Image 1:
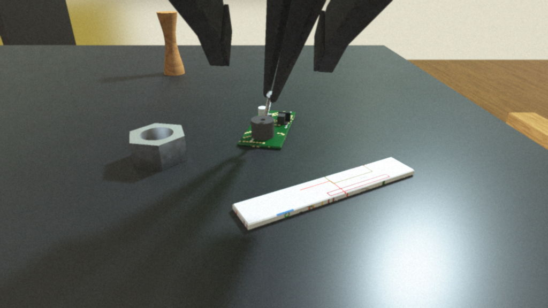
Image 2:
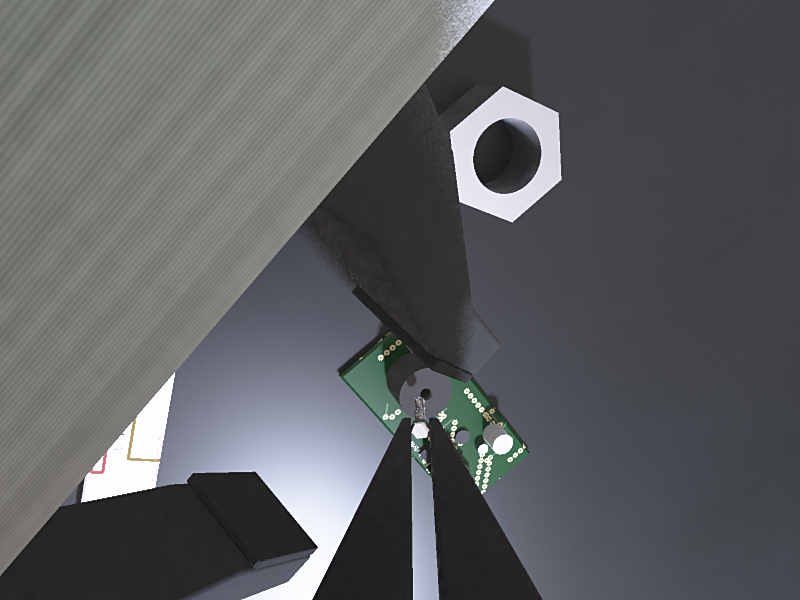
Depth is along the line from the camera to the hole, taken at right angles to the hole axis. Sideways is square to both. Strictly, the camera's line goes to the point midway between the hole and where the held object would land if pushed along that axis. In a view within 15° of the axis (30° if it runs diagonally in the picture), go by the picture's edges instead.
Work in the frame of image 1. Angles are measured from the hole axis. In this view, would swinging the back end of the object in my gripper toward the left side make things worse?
No
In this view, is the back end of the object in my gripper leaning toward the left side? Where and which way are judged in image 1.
No
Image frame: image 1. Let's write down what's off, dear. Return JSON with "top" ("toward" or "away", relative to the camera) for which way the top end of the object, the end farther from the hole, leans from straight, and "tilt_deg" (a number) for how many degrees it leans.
{"top": "toward", "tilt_deg": 16}
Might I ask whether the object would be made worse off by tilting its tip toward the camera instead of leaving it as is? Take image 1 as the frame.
No
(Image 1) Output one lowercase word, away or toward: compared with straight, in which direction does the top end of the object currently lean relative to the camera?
toward
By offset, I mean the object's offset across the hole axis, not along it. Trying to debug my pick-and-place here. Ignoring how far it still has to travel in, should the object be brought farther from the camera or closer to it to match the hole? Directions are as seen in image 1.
Farther
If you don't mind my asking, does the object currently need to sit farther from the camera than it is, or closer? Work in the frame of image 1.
farther
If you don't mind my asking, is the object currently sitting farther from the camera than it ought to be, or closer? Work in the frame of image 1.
closer
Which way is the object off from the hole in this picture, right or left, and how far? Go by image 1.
Right, 2.2 mm
